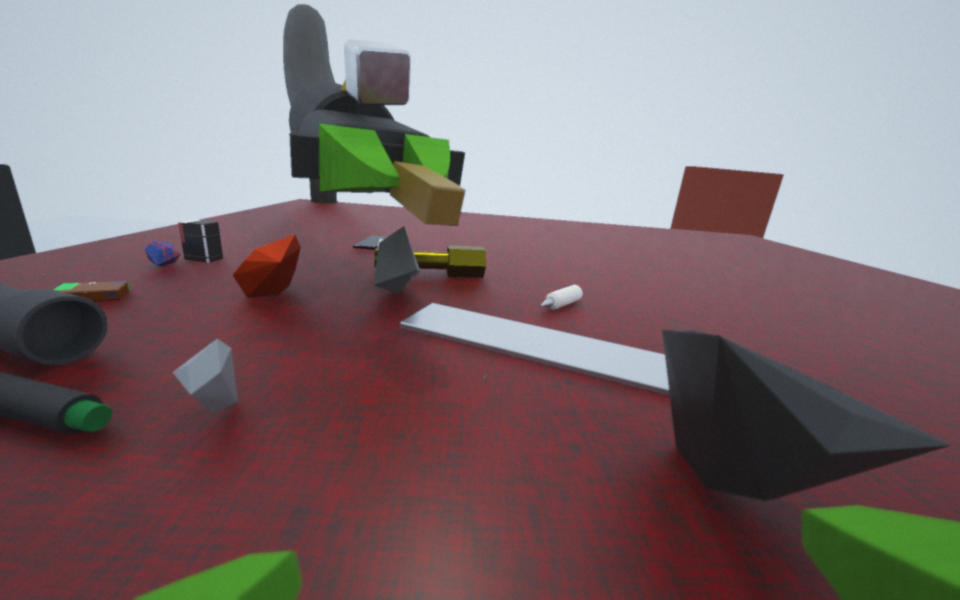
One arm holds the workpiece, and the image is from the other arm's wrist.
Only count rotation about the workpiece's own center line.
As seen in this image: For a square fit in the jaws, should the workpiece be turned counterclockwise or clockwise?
counterclockwise
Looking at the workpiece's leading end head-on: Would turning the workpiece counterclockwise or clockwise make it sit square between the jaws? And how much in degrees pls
counterclockwise, 4°
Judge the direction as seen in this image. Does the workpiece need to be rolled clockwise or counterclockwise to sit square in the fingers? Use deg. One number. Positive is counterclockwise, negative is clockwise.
4
